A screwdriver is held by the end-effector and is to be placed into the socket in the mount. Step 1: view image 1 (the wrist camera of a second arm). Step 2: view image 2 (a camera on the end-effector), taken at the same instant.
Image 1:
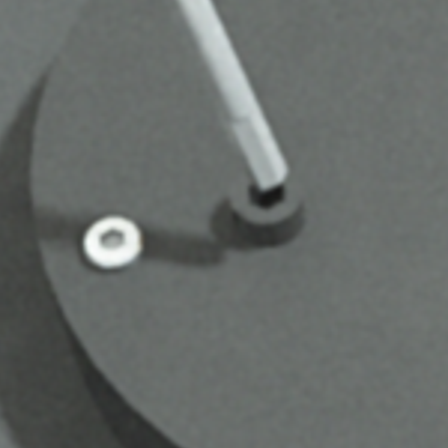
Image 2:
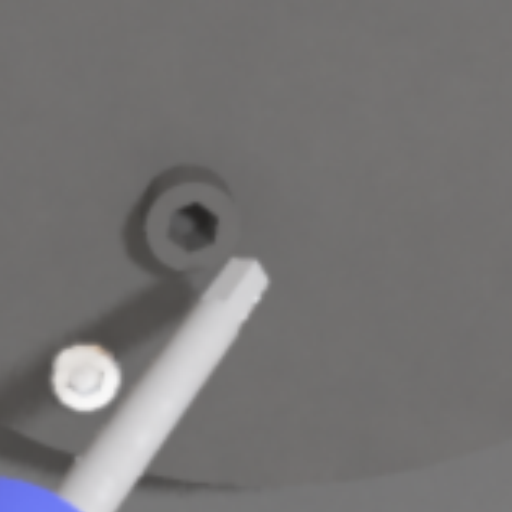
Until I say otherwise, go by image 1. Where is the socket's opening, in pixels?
(266, 193)
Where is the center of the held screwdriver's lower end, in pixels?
(269, 178)
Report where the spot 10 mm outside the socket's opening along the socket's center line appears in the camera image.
(258, 140)
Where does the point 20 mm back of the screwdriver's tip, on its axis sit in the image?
(202, 33)
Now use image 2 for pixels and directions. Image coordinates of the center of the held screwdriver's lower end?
(245, 278)
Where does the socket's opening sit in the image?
(192, 227)
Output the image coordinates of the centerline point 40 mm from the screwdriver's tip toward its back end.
(96, 484)
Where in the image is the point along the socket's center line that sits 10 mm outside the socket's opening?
(205, 267)
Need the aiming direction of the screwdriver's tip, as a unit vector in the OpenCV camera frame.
[0.35, -0.26, 0.90]
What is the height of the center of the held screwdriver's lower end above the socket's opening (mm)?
8.2 mm
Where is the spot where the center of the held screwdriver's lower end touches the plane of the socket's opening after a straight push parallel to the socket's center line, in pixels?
(233, 245)
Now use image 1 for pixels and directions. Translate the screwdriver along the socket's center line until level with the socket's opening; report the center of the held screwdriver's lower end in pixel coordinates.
(275, 220)
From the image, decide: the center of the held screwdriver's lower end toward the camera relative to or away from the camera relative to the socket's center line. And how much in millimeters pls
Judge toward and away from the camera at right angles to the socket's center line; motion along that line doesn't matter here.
Toward, 3.8 mm
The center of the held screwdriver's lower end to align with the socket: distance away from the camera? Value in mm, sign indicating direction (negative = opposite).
3.8
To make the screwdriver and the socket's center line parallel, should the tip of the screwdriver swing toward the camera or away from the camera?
Away
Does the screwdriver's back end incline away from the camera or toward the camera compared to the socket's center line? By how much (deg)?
Away, 17°
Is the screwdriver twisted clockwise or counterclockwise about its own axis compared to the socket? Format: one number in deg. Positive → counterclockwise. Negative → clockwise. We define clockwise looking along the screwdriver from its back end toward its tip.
-19
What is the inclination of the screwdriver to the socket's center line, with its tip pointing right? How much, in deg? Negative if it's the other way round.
13
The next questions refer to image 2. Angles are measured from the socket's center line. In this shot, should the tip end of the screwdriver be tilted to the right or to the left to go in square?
It should be tilted to the left.
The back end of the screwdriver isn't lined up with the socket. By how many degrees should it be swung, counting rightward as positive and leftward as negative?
+21°
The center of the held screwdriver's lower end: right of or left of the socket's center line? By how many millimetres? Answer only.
Right, 2.8 mm
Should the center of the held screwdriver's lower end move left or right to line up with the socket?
Left
